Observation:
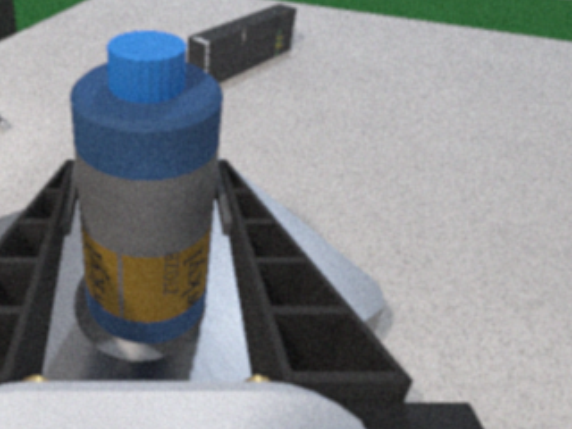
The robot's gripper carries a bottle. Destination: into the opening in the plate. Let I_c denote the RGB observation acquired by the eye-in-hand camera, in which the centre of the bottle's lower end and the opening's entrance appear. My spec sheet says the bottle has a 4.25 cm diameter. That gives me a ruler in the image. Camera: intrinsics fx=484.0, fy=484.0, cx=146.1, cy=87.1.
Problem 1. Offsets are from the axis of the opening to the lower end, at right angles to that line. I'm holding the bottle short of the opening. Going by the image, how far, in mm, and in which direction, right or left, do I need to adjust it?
2.4 mm, left
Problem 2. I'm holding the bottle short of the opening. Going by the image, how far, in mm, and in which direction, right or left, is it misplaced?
2.4 mm, right
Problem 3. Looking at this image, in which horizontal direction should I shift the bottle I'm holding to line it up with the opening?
To the left.
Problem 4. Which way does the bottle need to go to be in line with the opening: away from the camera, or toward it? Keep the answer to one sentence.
It needs to go away from the camera.
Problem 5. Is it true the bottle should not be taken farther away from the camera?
No
